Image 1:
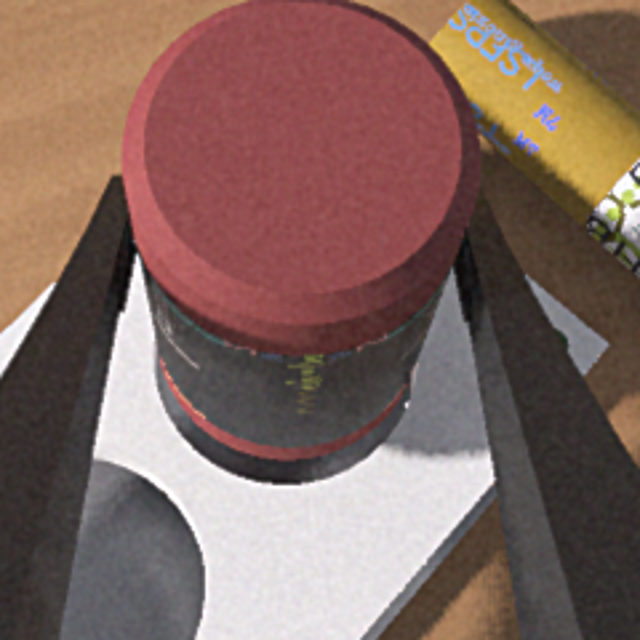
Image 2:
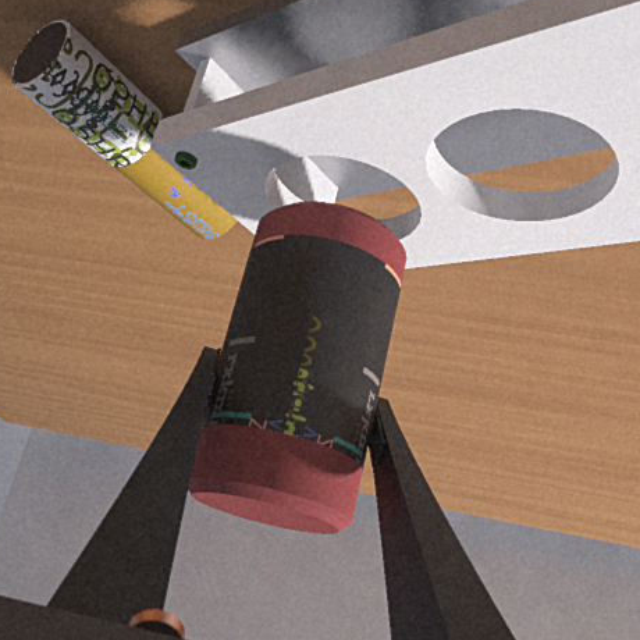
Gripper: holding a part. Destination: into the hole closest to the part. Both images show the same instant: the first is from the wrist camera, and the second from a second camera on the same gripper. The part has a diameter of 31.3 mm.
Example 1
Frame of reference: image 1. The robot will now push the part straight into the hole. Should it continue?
Yes. It's lined up and straight, so guide it straight in.
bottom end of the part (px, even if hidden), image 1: (287,333)
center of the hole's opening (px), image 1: (285,352)
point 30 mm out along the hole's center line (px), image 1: (290,276)
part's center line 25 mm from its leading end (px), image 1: (293,266)
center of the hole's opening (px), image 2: (342,204)
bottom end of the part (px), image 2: (333,238)
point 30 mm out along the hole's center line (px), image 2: (310,333)
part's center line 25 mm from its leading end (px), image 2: (305,349)
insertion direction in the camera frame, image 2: [0.22, -0.91, 0.34]
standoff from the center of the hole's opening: 8.4 mm
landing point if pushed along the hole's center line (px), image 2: (341,203)
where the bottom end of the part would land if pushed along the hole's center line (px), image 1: (286,352)
